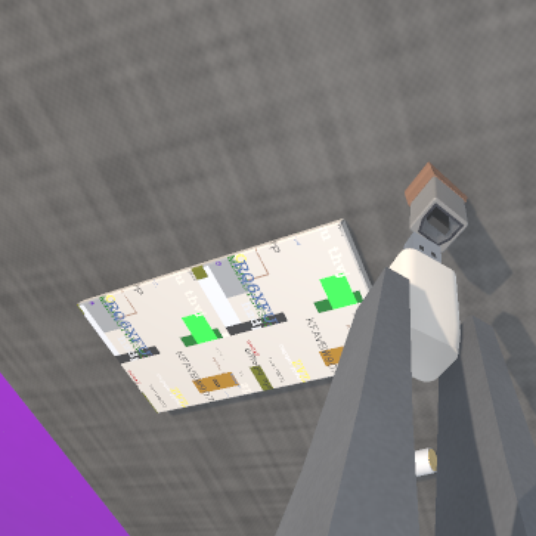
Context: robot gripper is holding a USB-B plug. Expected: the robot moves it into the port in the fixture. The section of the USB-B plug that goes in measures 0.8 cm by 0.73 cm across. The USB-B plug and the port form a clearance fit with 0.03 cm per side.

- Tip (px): [419, 249]
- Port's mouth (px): [438, 226]
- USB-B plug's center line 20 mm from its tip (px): [418, 298]
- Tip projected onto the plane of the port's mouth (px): [419, 228]
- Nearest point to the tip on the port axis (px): [439, 247]
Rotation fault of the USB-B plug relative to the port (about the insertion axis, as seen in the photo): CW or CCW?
CCW
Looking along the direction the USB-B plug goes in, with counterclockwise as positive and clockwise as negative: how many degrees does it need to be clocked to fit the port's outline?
-6°
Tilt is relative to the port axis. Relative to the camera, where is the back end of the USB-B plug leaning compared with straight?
Away from the camera
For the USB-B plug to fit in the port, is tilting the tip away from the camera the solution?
Yes
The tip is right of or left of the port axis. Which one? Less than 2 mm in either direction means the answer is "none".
Left
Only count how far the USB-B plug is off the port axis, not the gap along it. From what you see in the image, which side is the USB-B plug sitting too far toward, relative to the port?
The left
